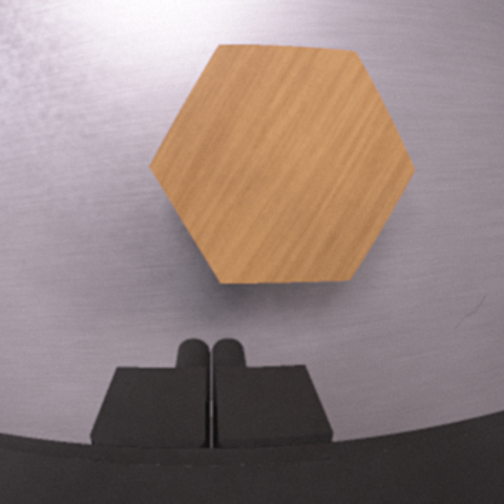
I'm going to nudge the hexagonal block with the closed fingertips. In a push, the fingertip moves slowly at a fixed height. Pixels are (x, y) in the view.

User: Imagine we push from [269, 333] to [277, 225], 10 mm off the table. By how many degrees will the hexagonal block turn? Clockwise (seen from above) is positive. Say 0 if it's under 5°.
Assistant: 0

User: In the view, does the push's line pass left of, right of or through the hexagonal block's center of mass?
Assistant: Through it

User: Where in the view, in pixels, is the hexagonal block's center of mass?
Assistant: [279, 163]

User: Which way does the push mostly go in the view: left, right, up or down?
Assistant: up
